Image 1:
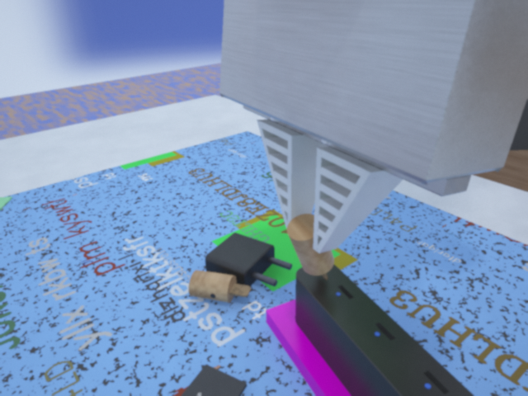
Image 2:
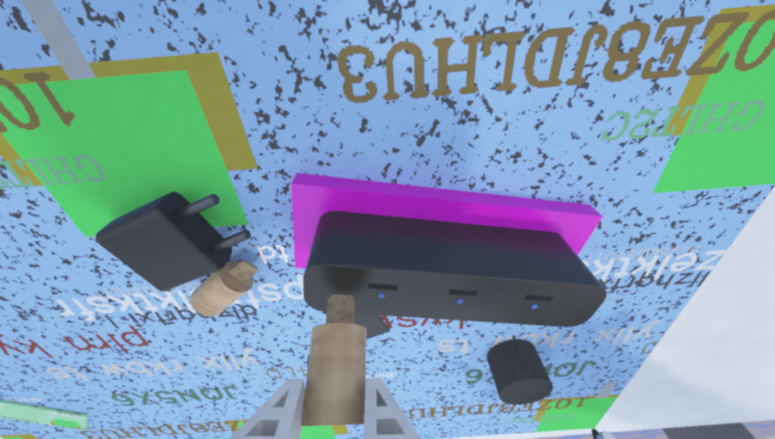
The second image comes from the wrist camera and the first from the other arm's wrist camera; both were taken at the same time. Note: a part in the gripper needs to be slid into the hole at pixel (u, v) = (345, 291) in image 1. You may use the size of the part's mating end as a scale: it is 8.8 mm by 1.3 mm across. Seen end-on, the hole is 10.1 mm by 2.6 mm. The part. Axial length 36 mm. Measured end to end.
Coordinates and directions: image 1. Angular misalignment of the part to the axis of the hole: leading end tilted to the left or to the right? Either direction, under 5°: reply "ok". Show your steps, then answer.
Leading end at (323, 275)
30 mm back along its center line: (307, 235)
If it were straight, that would be at (325, 224)
The difference has a component of 17.1 px to the left
At about 2.2 px/mm, that's 17.1 / 2.2 = 7.8 mm
Its tail end leans asin(7.8 / 30) = 15° that way, so its leading end points to the right
So: right

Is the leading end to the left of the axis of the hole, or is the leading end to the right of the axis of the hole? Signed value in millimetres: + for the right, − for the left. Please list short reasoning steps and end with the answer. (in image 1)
Leading end at (323, 275), hole at (345, 291)
Gap along the axis ≈ 1.6 mm
Pushed straight in, it lands at (323, 278)
Its miss has a component of 23.3 px to the left
Scale that way ≈ 2.09 px/mm
Offset = 23.3 / 2.09 = 11.1 mm
So: -11.1

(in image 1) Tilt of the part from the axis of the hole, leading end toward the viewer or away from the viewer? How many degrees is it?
away, 15°

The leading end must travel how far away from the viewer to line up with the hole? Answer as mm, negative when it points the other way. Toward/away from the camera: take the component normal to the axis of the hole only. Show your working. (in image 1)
Image 1: leading end at (323, 275), hole at (345, 291)
Image 2: leading end at (341, 295), hole at (383, 286)
Let g be the gap along the axis, d the offset away from image 1's camera, and s the offset to the right in image 1
s ≈ -11.1 mm
In image 1 it looks 6.5 mm out along the axis: 0.76 g + 0.65 d + 0.02 s = 6.5
In image 2 it looks 2.3 mm out along the axis: 0.73 g - 0.49 d - 0.48 s = 2.3
Solving: g = 1.6 mm, d = 8.5 mm
So: -8.5

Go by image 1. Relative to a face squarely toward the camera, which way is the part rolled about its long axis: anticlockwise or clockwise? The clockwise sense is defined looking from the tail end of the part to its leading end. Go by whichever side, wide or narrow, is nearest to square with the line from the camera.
anticlockwise

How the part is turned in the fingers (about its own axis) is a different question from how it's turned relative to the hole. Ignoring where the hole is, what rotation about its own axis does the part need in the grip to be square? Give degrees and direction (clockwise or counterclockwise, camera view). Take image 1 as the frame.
8° counterclockwise
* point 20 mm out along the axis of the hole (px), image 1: (348, 257)
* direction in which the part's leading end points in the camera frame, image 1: [0.33, 0.72, 0.61]
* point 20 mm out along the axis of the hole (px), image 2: (384, 340)
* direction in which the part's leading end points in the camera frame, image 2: [-0.03, -0.83, 0.56]
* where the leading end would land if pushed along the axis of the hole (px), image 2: (341, 291)
